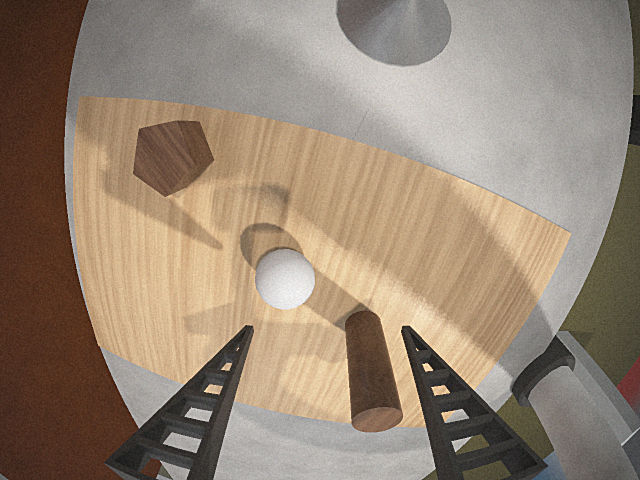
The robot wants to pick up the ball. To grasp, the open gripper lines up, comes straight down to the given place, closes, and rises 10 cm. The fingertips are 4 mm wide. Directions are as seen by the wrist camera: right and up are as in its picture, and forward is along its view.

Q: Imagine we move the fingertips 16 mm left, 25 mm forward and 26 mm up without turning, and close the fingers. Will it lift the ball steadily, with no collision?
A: Yes.

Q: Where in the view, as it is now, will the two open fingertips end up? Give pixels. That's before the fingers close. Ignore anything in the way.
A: (236, 275) and (366, 276)

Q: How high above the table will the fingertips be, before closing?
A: 18 mm
